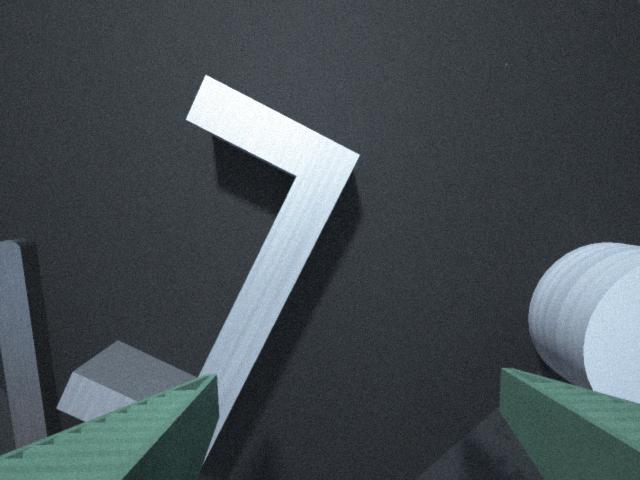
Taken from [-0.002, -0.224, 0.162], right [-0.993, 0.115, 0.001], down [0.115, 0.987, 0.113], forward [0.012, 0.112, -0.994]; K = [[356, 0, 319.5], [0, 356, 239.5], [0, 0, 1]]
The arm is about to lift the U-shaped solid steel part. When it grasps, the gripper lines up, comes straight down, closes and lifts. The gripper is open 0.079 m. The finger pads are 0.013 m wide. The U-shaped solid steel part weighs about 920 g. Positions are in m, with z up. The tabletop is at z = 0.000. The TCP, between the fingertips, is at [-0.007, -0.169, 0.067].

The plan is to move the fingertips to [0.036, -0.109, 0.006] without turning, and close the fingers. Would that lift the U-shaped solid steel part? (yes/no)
no
